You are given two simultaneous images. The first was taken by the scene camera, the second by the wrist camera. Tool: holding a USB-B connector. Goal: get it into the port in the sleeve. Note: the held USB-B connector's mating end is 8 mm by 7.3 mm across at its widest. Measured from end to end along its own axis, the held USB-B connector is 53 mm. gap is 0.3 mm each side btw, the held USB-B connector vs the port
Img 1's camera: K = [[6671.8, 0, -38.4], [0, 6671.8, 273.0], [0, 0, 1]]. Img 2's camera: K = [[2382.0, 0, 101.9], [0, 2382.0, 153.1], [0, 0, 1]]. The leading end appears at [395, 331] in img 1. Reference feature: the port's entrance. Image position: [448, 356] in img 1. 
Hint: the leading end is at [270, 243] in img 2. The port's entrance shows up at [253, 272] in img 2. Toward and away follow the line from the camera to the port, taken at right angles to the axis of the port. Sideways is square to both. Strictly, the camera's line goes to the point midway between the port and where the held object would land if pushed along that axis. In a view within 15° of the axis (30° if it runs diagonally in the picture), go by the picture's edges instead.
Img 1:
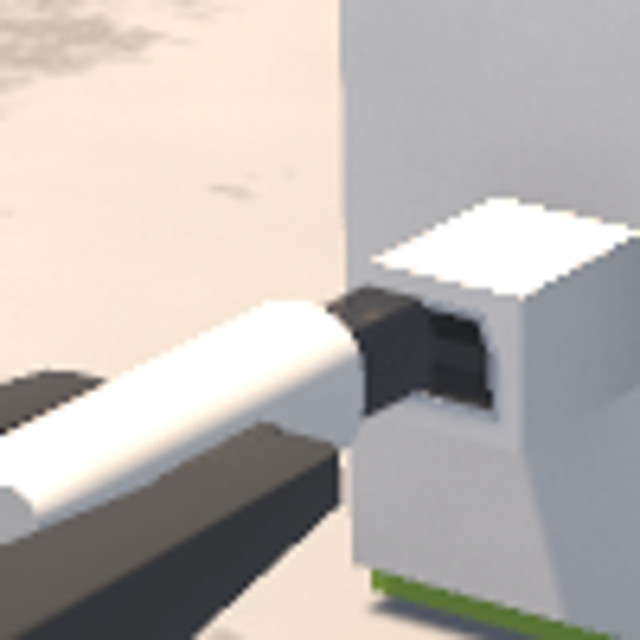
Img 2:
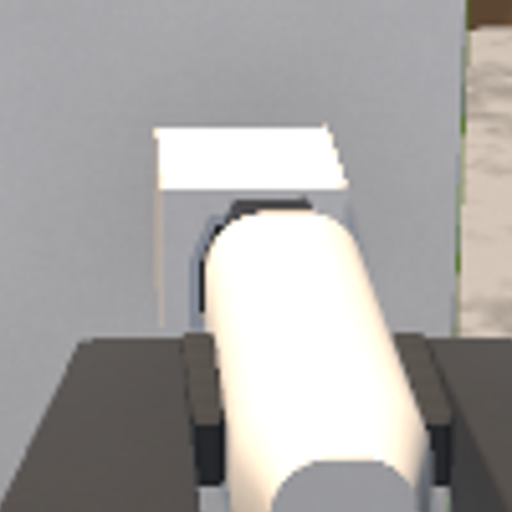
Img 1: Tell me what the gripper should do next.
Shift the USB-B connector 4.0 mm toward the bottom of the picture and 3.7 mm away from the viewer. Then guide it straight in.
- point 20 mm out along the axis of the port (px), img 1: [307, 434]
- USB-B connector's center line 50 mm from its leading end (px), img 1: [21, 523]
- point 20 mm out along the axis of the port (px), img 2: [270, 364]
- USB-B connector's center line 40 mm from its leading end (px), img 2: [320, 444]
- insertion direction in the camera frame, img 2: [0.00, -0.29, 0.96]
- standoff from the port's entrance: 8.5 mm
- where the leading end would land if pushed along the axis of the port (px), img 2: [262, 208]
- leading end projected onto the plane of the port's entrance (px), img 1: [454, 299]
